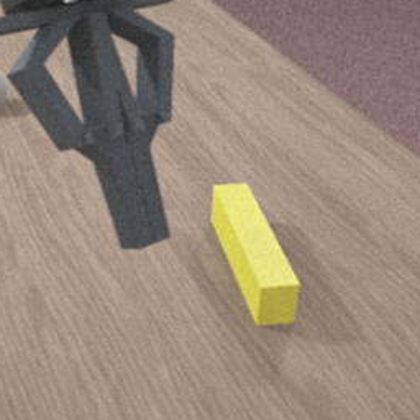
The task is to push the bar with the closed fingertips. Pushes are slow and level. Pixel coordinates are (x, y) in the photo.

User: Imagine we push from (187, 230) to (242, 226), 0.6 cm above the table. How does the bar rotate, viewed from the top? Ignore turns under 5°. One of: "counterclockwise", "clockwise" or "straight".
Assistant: clockwise
